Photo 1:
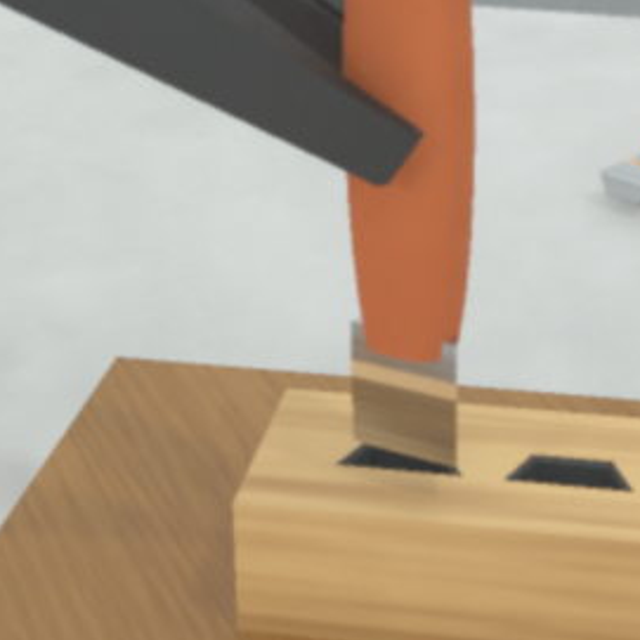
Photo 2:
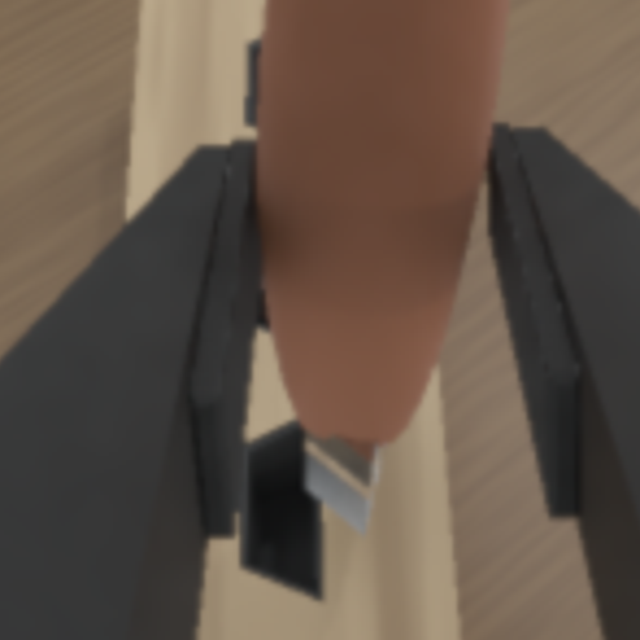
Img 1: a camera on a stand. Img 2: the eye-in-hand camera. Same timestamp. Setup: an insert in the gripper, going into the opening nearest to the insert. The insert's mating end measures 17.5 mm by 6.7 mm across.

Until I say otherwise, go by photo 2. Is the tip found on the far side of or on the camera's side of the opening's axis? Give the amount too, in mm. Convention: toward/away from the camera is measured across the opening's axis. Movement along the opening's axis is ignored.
far side, 3 mm
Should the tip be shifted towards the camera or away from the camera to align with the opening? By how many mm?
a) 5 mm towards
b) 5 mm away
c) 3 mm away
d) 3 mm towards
d
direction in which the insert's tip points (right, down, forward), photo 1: [0.02, 0.93, 0.37]
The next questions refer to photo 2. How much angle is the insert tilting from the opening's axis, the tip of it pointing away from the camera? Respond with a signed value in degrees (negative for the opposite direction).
0.6
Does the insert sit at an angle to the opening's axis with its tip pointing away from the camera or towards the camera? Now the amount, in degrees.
away, 0.6 deg
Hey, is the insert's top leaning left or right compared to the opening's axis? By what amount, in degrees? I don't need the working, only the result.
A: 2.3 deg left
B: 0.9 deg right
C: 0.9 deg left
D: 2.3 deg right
D
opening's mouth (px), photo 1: [402, 456]
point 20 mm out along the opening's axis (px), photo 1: [402, 344]
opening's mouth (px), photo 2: [281, 502]
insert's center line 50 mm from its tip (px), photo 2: [372, 203]
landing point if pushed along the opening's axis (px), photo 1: [414, 484]
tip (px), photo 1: [414, 443]
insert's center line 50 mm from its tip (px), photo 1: [410, 144]
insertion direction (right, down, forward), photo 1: [0.01, 0.94, 0.34]
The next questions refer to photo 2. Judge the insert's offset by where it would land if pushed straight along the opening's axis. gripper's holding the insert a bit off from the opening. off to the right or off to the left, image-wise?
to the right
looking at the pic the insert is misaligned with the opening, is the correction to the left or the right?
to the left
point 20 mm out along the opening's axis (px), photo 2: [270, 432]
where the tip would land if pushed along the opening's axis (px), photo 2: [354, 469]
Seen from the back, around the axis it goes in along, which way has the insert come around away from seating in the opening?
Clockwise
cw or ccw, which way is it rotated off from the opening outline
cw
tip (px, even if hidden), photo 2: [353, 444]
